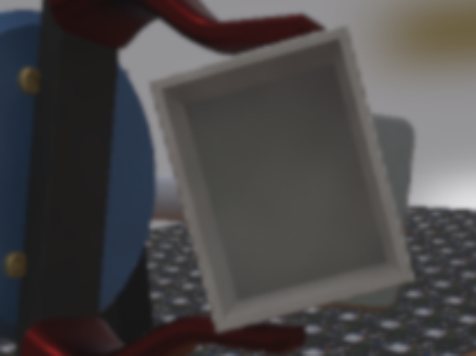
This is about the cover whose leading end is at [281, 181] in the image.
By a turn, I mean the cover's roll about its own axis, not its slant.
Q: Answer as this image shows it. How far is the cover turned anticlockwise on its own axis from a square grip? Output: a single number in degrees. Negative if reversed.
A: 19
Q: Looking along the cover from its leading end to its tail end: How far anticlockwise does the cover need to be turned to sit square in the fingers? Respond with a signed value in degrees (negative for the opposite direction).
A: -19
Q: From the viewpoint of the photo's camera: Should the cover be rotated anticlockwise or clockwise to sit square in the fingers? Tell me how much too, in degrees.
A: 19° clockwise
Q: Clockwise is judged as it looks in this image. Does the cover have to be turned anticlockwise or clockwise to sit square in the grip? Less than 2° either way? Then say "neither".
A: Clockwise
